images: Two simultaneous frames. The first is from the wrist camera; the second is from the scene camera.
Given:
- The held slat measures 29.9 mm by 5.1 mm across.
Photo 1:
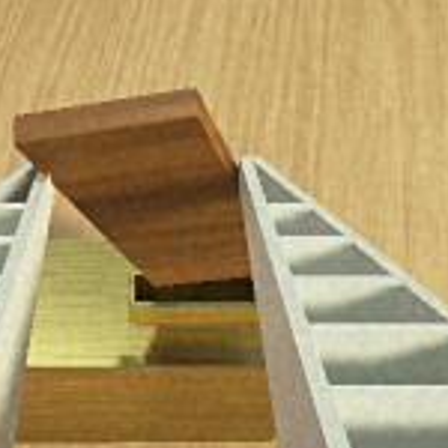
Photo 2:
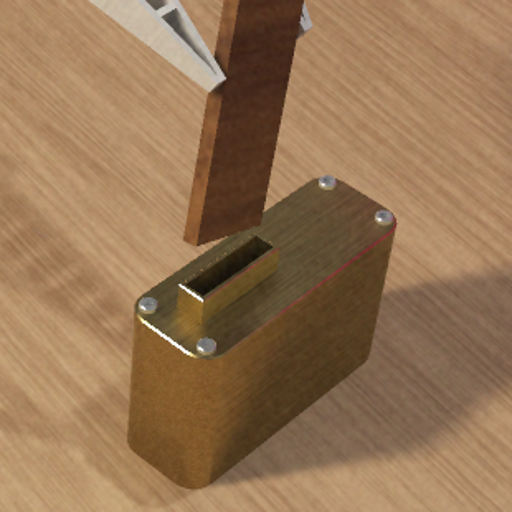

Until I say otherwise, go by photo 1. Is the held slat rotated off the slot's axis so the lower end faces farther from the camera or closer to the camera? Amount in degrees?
farther, 11°

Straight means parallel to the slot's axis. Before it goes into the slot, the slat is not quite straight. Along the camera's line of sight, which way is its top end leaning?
Toward the camera

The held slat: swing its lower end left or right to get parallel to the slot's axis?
left

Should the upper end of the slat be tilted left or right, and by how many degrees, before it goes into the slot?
Right, 15 degrees

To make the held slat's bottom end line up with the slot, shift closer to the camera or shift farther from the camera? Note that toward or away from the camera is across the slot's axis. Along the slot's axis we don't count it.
farther

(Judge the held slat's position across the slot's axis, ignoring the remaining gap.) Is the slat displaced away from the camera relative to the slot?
No
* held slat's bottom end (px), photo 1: (217, 269)
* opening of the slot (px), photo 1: (200, 287)
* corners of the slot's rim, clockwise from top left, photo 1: (134, 274), (265, 274), (267, 301), (134, 301)
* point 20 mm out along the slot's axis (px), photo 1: (204, 249)
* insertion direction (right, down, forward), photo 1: [0.00, 0.60, 0.80]
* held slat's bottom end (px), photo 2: (222, 233)
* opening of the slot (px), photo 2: (230, 265)
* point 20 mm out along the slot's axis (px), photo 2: (235, 215)
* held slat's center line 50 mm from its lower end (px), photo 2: (252, 70)
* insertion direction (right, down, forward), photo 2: [-0.05, 0.68, 0.73]
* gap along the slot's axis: 14 mm
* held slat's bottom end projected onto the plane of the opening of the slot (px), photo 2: (218, 267)
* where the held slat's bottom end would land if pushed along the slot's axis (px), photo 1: (213, 294)

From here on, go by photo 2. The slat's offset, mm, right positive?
-3 mm

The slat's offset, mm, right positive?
-3 mm
